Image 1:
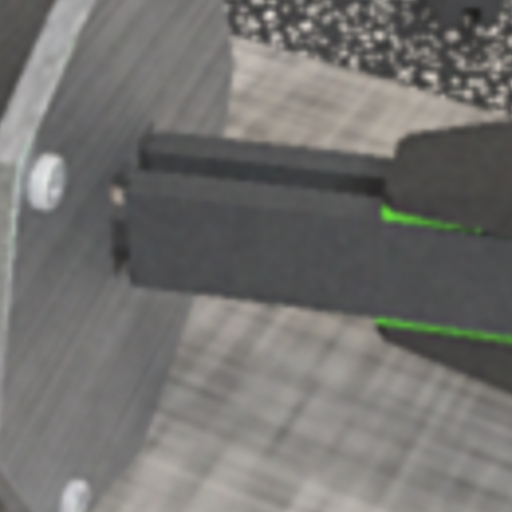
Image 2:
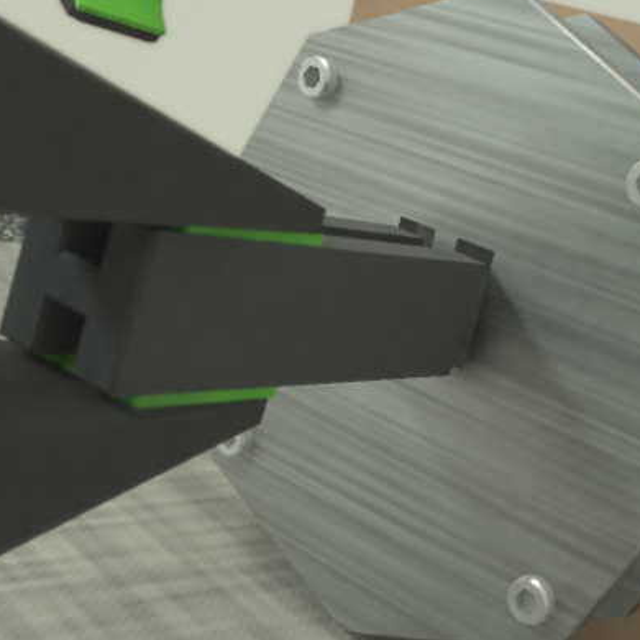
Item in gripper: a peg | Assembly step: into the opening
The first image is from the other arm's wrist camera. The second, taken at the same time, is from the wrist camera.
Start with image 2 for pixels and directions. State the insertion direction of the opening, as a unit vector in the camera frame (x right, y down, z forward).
[0.50, -0.02, 0.87]
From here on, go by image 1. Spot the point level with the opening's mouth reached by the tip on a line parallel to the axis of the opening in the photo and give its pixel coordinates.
(133, 206)
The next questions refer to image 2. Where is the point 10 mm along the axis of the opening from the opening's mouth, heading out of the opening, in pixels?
(385, 291)
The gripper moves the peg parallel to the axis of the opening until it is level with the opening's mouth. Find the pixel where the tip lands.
(428, 299)
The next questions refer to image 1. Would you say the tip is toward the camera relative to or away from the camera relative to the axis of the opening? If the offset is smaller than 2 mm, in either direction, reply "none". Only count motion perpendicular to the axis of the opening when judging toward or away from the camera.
none
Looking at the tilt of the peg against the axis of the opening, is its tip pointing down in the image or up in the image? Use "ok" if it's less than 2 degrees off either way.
down
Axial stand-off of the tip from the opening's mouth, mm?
1 mm
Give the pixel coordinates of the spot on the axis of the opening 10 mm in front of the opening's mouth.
(198, 211)
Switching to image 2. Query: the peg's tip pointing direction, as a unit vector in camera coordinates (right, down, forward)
[0.42, 0.00, 0.91]
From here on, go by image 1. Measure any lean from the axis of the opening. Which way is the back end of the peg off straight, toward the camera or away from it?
Away from the camera, by 1.8°.
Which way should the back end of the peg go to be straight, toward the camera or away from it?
Toward the camera, by 1.8°.
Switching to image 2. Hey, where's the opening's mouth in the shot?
(431, 292)
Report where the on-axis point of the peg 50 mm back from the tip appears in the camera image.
(155, 287)
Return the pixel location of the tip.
(423, 299)
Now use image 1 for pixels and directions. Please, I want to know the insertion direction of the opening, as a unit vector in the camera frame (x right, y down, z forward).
[-0.95, -0.23, 0.19]
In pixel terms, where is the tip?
(141, 207)
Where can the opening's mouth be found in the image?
(134, 198)
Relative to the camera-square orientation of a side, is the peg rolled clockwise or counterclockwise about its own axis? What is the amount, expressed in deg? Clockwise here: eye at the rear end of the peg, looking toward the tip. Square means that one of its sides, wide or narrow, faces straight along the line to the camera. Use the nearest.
counterclockwise, 35.7 degrees
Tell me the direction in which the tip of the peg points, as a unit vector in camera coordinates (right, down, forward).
[-0.97, -0.14, 0.17]
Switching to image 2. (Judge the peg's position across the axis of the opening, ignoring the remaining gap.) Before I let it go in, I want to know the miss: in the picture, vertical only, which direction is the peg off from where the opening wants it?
Down
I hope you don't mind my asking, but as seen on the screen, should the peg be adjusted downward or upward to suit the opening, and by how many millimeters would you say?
Upward, 1 mm
